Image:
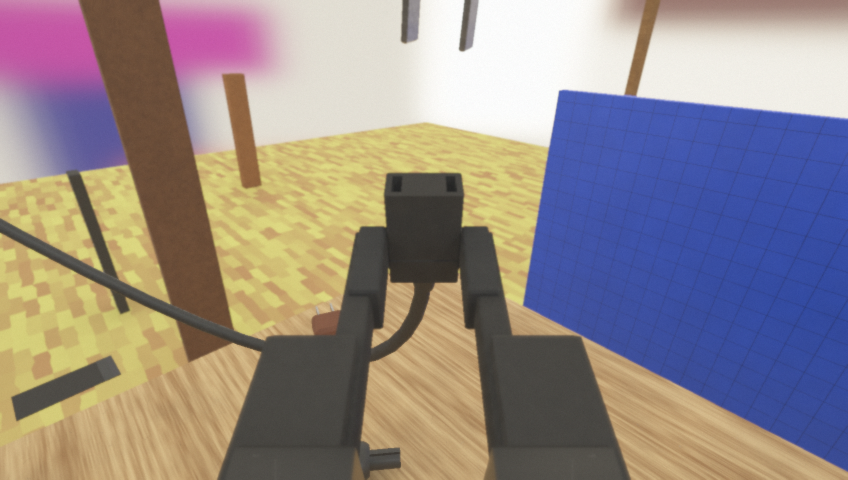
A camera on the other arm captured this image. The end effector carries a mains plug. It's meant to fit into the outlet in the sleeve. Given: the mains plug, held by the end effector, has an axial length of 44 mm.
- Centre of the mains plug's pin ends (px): (437, 46)
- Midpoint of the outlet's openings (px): (424, 183)
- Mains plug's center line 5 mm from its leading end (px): (439, 19)
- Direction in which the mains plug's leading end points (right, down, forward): [-0.08, 0.82, 0.57]
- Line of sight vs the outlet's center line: 58.3°
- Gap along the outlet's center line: 27 mm
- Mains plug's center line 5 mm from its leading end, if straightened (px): (437, 19)
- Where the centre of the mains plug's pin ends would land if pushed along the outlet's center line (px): (434, 160)

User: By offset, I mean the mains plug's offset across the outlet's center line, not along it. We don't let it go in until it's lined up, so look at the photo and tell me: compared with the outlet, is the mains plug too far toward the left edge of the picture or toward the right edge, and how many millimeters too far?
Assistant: Toward the right edge, 3 mm

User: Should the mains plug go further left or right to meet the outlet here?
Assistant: left

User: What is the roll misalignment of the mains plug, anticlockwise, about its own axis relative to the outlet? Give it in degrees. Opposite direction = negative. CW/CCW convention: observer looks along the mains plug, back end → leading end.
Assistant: -21.7

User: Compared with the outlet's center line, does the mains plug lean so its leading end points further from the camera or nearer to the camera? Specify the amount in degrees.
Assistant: Nearer, 5.2°

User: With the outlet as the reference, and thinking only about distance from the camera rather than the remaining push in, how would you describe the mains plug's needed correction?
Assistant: Closer to the camera

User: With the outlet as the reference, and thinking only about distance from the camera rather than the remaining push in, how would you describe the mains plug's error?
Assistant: Further from the camera than the target

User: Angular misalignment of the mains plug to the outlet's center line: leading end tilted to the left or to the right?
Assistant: Left

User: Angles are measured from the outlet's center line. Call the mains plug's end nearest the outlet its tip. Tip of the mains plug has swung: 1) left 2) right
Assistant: 1

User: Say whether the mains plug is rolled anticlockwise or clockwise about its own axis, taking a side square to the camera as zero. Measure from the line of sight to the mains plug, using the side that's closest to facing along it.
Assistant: Clockwise
